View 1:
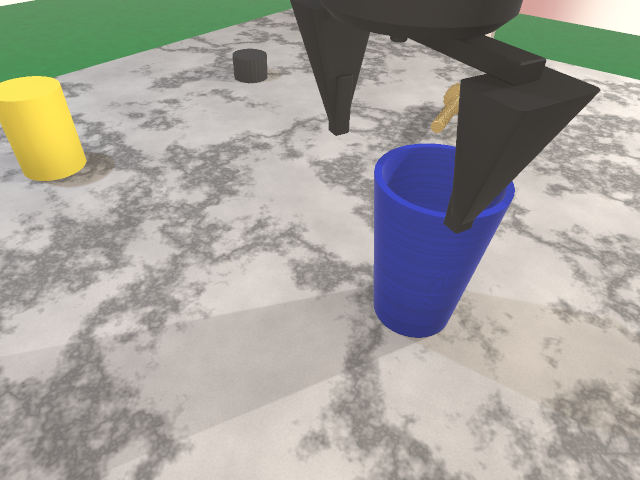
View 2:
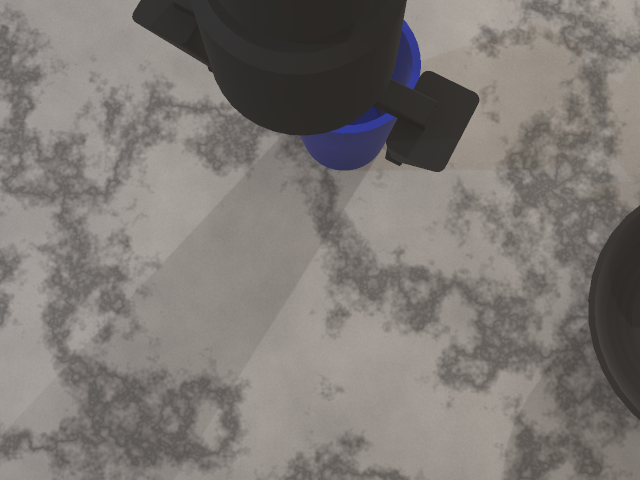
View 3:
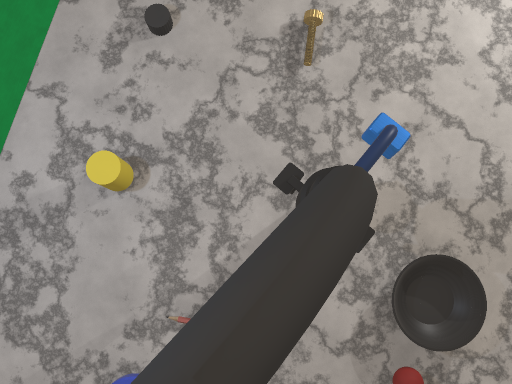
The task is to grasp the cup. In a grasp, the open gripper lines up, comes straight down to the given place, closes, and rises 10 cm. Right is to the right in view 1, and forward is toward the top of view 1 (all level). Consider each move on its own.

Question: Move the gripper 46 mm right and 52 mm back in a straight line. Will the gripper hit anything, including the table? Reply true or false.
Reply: false

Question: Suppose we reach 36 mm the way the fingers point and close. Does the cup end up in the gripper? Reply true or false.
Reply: false

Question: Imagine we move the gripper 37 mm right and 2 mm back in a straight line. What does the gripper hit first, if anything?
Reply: Nothing

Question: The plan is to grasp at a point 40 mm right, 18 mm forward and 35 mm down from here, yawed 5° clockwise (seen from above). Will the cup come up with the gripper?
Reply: Yes

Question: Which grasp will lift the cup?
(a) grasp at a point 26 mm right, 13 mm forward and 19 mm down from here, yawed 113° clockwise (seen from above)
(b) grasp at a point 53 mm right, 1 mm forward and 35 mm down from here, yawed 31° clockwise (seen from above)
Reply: (a)

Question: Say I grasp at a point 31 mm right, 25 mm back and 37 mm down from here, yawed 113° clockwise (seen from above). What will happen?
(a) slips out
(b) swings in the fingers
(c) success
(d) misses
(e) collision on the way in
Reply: a

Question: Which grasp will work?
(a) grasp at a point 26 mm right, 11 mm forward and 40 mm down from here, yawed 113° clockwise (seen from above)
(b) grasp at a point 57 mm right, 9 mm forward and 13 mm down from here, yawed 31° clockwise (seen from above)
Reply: (a)

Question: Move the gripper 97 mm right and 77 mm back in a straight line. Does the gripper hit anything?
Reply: No
